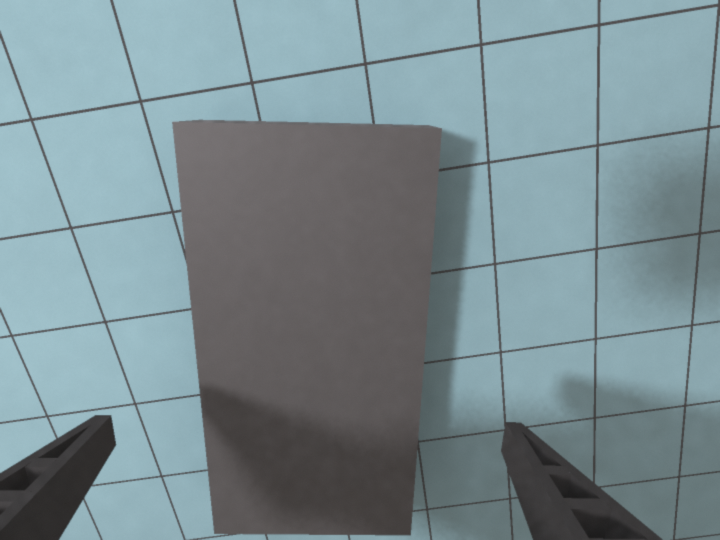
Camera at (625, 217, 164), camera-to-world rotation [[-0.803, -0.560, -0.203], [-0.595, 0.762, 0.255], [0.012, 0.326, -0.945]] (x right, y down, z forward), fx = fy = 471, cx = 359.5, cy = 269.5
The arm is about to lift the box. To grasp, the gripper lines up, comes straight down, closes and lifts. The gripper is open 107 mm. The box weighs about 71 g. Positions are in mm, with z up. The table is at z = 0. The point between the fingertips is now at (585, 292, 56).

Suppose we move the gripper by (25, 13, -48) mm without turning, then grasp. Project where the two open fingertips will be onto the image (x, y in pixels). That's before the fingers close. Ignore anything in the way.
(98, 335) and (390, 341)

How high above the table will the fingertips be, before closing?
8 mm

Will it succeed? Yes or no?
No
